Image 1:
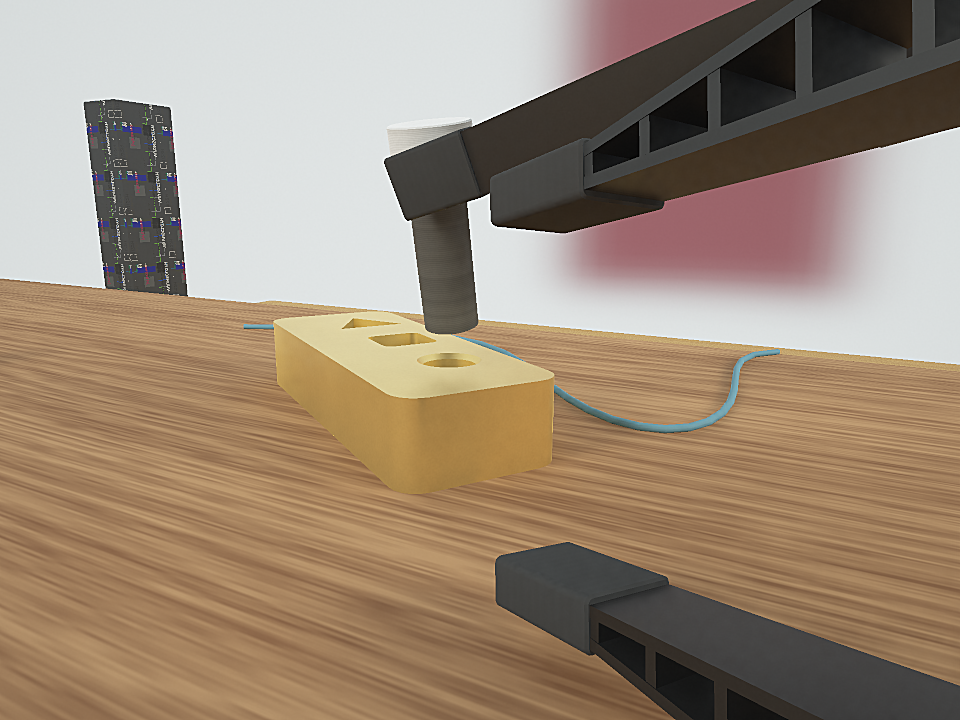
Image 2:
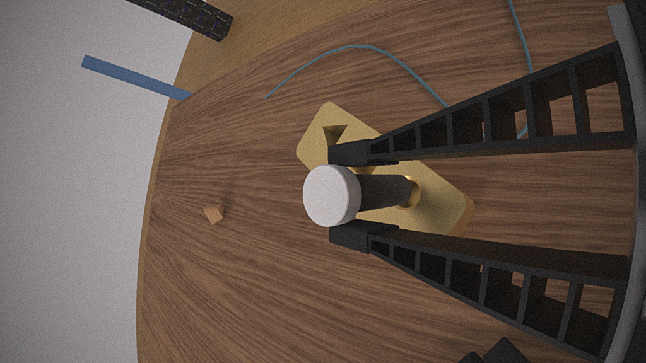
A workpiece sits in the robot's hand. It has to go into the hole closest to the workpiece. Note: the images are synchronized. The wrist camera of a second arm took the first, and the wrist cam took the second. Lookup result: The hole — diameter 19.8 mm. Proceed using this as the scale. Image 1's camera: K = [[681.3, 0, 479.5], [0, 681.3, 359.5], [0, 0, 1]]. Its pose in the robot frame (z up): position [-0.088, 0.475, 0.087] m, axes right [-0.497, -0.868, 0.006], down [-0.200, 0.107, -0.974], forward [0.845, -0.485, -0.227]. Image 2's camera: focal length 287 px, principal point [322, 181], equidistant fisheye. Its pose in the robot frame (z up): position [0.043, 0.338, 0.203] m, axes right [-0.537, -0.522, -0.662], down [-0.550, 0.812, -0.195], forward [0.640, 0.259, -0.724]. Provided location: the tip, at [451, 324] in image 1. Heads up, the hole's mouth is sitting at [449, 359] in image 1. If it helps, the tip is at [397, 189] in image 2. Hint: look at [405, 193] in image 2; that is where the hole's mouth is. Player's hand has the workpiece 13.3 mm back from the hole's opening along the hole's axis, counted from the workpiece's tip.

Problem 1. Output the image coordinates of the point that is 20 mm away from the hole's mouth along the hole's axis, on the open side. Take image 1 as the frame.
[449, 305]
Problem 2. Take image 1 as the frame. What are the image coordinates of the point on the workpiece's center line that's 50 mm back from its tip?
[435, 183]
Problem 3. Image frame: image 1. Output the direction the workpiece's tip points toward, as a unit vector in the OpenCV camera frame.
[0.09, 0.91, 0.40]
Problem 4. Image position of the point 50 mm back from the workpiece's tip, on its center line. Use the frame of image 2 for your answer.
[350, 193]
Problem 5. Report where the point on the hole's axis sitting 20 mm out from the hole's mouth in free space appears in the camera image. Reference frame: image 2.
[391, 187]
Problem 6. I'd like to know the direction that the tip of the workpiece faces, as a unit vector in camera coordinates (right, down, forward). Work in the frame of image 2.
[0.68, -0.02, 0.74]
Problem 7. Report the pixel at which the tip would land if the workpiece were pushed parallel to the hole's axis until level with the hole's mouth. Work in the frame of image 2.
[406, 193]
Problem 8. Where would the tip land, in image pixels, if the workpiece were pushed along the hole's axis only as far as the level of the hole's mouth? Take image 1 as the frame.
[451, 360]
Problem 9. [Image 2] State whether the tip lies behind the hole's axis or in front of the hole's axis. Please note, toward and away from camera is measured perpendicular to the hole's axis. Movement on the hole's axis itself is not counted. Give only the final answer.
In front
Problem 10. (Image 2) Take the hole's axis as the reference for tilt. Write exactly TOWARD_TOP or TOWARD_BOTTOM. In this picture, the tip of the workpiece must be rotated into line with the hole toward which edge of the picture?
TOWARD_BOTTOM
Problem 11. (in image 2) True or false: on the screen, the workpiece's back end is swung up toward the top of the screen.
False
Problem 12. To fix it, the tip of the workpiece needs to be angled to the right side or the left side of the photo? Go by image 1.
It needs to be angled to the left side.
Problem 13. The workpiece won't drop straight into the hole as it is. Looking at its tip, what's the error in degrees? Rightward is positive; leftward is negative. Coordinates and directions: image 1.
+6°
